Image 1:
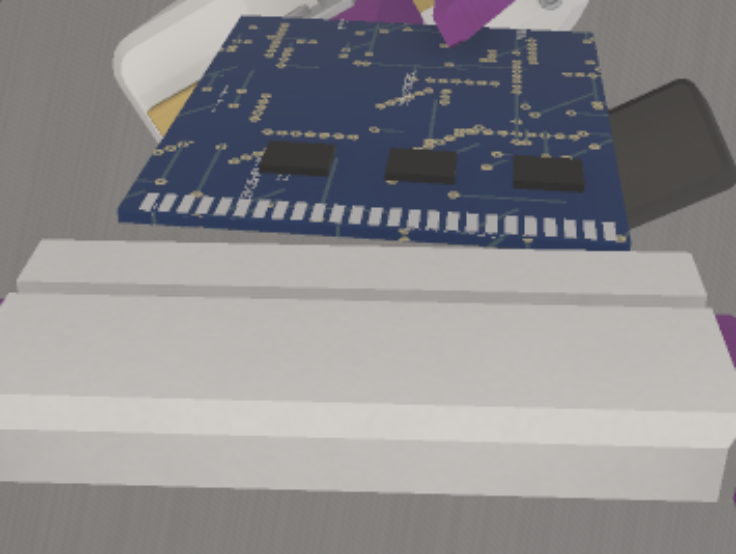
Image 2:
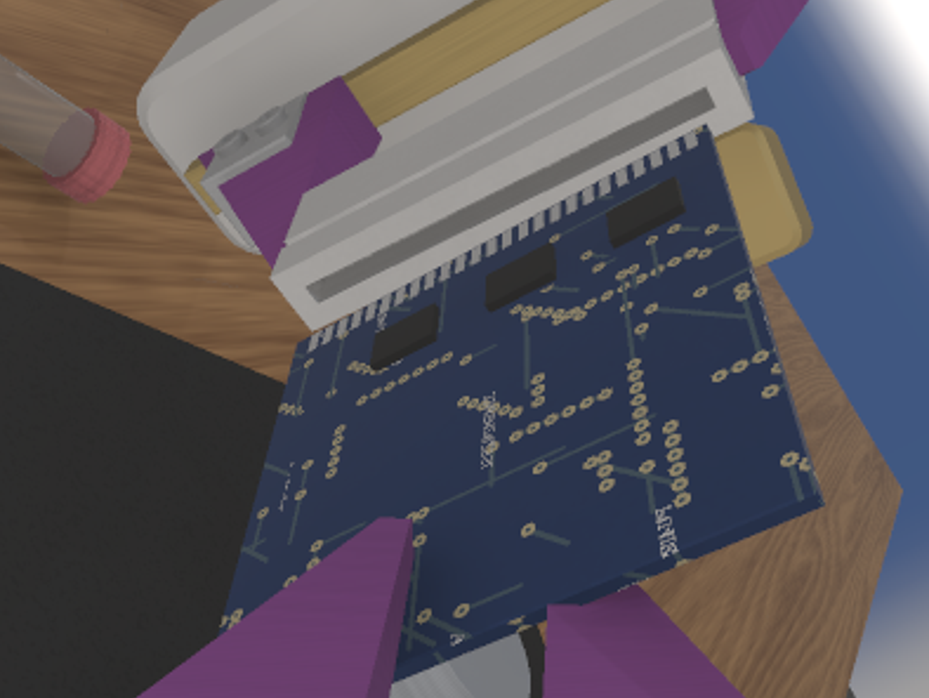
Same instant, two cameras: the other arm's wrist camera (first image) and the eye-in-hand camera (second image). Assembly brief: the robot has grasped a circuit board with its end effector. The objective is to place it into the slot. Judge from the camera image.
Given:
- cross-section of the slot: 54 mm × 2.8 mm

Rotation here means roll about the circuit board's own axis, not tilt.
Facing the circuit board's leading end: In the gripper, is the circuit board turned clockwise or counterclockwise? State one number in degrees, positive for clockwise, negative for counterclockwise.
31
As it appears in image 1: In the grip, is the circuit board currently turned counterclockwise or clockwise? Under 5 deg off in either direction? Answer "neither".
Clockwise
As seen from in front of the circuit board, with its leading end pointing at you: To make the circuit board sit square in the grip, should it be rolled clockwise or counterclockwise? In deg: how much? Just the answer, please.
Counterclockwise, 31 deg
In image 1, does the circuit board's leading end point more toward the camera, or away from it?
Toward
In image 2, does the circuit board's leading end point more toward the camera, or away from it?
Away
